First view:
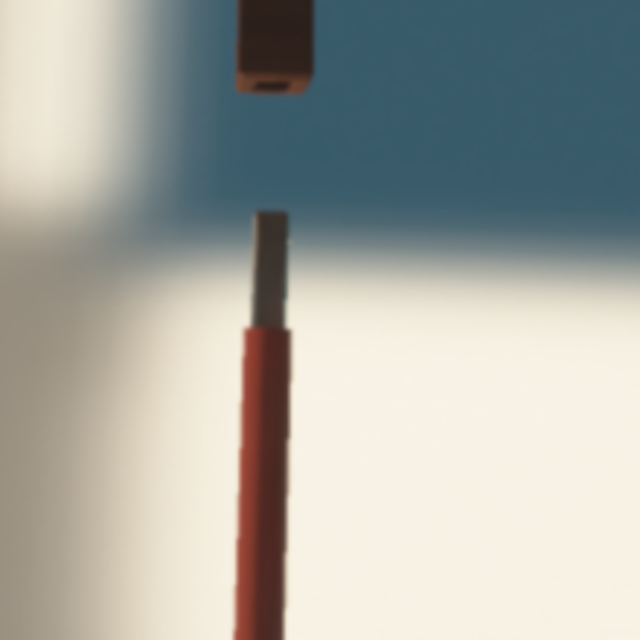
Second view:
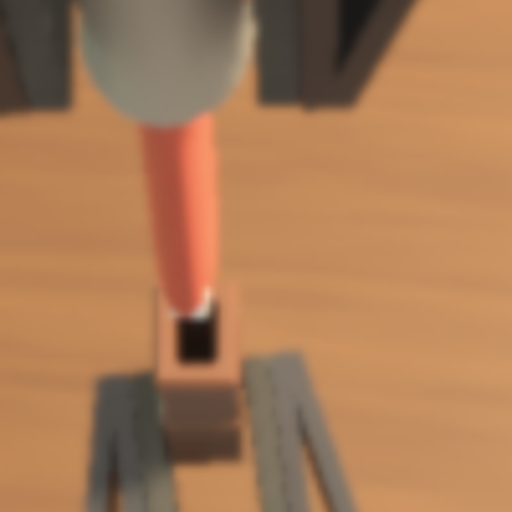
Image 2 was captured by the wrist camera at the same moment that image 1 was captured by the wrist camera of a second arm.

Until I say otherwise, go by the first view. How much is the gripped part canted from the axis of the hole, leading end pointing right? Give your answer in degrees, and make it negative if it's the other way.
1

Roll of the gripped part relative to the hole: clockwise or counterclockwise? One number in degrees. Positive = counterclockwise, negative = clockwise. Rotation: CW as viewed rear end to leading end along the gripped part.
0

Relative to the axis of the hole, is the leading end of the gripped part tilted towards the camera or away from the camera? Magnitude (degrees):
0 deg

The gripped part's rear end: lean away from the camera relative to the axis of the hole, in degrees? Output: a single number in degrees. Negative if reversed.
0

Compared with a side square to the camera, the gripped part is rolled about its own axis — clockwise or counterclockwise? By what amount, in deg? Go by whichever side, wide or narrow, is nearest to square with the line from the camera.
clockwise, 3 deg

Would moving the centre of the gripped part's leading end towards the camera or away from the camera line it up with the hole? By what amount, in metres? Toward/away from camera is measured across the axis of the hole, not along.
0.000 m
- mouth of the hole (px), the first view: (273,87)
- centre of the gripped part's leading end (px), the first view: (271,213)
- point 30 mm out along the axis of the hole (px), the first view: (266,464)
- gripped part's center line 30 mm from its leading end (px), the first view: (259,604)
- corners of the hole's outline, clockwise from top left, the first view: (256,81), (294,82), (289,92), (253,91)
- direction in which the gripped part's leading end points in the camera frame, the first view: [0.02, -0.98, 0.18]
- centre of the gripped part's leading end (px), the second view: (189,285)
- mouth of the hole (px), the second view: (195,331)
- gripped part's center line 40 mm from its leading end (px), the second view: (166,36)
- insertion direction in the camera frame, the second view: [-0.02, 0.32, 0.95]
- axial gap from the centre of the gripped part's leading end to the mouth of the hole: 0.010 m
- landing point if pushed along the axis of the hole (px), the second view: (195,332)
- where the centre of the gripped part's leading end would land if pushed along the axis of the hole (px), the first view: (273,86)
